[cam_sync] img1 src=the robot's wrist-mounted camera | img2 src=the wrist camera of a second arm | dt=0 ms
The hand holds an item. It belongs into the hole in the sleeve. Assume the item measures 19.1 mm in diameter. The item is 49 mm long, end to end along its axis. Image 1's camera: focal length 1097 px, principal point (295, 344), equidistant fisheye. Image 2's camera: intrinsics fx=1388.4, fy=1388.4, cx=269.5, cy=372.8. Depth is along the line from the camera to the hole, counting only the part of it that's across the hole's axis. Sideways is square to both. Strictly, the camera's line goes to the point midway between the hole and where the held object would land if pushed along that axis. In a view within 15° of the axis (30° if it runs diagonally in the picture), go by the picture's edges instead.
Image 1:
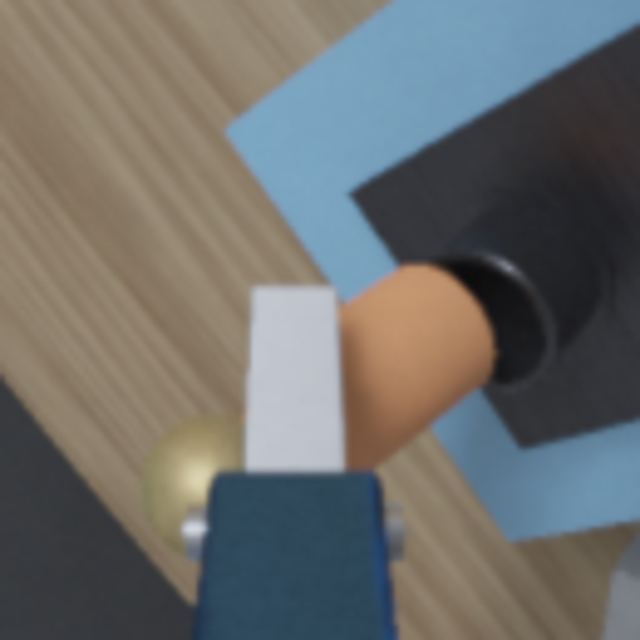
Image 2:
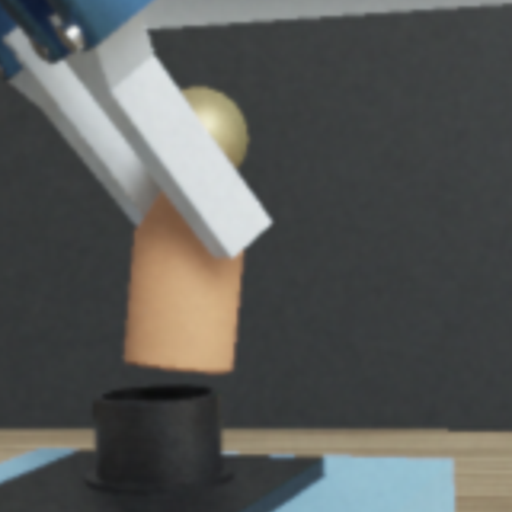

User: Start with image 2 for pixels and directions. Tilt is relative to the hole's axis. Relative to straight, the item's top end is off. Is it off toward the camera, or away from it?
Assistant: away
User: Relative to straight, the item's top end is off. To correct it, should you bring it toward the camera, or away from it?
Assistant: toward
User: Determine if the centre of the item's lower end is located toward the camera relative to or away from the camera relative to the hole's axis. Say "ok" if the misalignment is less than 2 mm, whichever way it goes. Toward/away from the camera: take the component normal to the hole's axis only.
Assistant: ok
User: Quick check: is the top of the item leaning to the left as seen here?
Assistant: No.
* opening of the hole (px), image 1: (482, 323)
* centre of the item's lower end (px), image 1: (439, 327)
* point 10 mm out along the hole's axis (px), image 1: (444, 364)
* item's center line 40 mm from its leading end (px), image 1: (215, 488)
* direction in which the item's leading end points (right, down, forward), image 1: [0.71, -0.47, 0.52]
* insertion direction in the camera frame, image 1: [0.60, -0.54, 0.59]
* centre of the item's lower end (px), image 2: (177, 366)
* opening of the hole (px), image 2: (156, 393)
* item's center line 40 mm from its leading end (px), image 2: (198, 138)
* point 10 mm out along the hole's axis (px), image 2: (153, 336)
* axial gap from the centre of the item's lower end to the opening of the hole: 4.5 mm
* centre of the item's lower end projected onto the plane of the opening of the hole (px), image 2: (178, 391)
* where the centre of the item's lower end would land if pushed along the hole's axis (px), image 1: (456, 310)
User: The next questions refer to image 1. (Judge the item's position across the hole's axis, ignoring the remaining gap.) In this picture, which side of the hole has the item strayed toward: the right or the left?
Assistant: It has strayed toward the left.
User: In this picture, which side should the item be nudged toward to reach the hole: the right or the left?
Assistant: It should be nudged toward the right.
